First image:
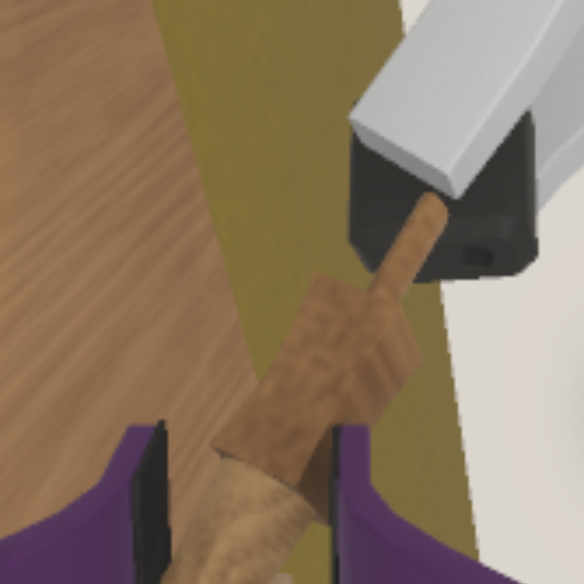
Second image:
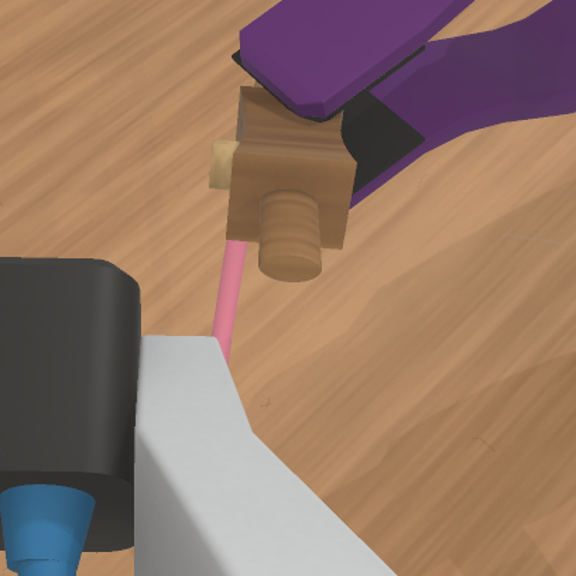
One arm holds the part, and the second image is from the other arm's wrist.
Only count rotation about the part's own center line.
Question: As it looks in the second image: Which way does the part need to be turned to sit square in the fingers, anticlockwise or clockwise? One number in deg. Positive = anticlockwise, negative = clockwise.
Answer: 15
